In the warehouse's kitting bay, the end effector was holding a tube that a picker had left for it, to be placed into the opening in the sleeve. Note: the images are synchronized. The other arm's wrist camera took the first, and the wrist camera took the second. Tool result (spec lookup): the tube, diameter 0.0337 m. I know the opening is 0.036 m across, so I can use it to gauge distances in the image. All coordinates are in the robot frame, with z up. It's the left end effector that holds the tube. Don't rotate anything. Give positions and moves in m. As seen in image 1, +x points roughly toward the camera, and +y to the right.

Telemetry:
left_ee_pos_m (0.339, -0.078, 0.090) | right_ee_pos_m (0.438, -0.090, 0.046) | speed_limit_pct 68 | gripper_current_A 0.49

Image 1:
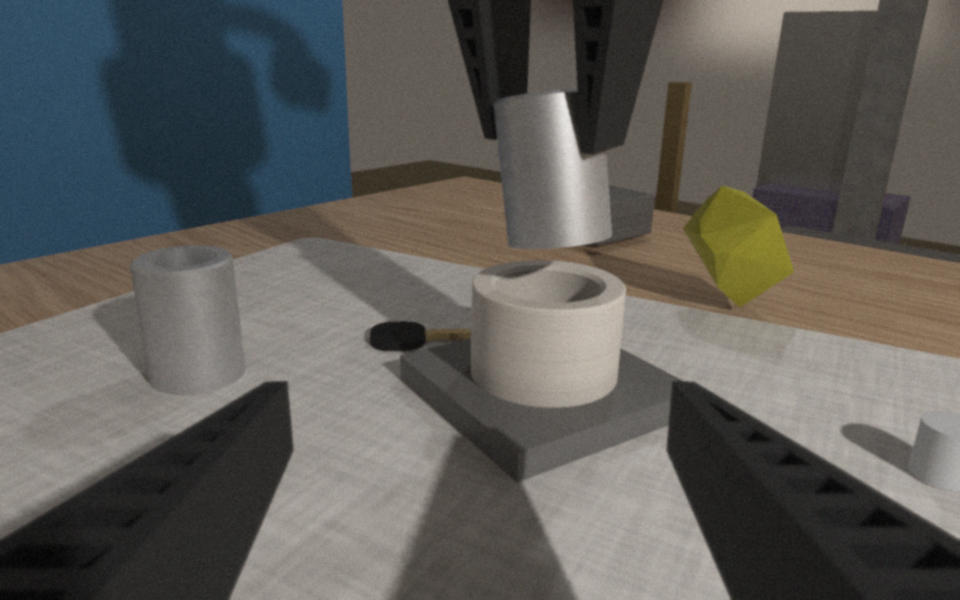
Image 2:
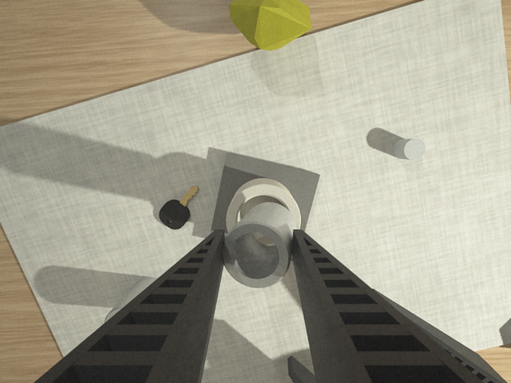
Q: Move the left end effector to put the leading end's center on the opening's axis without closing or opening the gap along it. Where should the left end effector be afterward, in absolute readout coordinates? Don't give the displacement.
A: (0.336, -0.081, 0.090)

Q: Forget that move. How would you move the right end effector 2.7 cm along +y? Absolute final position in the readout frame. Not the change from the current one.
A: (0.438, -0.063, 0.046)
